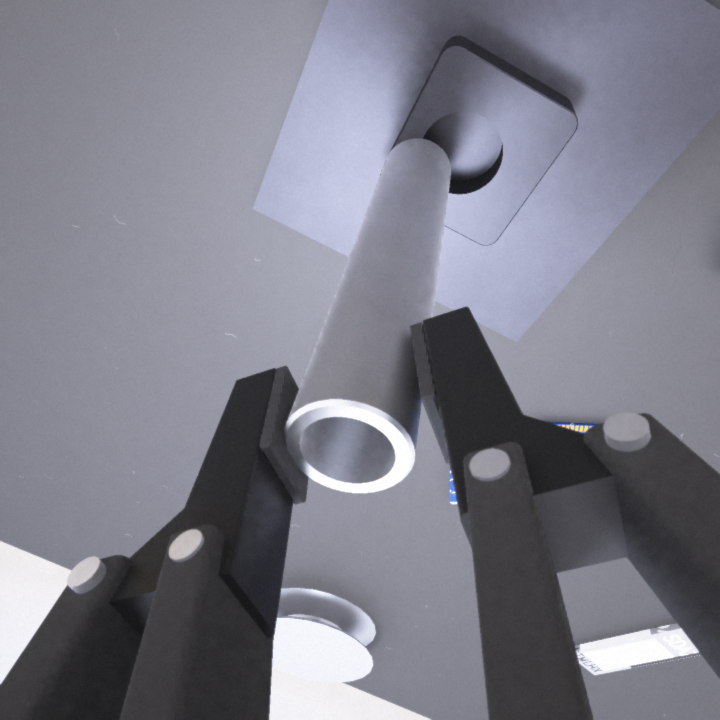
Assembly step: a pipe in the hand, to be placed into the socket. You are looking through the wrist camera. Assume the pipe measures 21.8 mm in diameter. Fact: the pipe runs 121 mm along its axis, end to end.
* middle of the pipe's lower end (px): [417, 172]
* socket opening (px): [460, 154]
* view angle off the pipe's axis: 21 deg
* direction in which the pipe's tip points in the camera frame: [0.17, -0.62, 0.76]
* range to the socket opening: 19.4 cm
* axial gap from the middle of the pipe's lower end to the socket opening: 0.2 mm
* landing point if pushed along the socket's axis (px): [417, 172]
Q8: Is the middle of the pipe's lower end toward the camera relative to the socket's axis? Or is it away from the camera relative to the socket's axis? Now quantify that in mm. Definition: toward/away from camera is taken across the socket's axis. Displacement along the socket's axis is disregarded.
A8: away, 7.7 mm
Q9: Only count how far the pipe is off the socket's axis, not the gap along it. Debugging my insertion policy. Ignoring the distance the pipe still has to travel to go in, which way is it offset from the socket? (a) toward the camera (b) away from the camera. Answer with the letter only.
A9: b
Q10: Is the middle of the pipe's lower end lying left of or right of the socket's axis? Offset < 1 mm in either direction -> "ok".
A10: left
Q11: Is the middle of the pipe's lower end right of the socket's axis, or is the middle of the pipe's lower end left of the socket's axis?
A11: left
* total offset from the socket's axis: 14.8 mm
